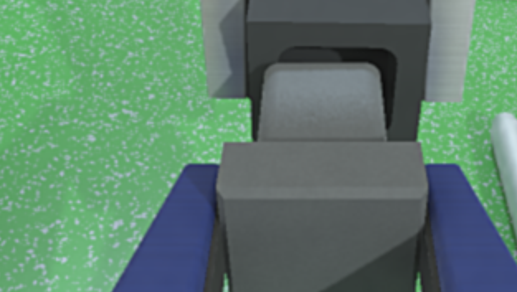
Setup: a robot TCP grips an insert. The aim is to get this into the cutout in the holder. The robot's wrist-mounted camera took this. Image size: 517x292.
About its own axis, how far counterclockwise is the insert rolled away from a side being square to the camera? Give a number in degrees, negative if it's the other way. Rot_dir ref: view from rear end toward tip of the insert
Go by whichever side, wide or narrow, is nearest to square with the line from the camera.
0
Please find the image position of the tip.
(322, 106)
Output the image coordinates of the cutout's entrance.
(336, 93)
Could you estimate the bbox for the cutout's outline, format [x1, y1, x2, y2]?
[277, 45, 399, 136]
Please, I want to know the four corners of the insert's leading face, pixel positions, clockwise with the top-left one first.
(263, 63), (380, 63), (375, 146), (268, 146)
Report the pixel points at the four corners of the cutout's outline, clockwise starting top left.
(277, 45), (399, 47), (390, 136), (278, 134)
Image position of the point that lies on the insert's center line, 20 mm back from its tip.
(322, 192)
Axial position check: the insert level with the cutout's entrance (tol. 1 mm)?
No
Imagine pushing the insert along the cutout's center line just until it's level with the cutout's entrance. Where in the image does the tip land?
(322, 93)
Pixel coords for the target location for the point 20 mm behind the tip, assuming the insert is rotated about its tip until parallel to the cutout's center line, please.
(322, 192)
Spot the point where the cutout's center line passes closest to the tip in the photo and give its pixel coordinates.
(336, 106)
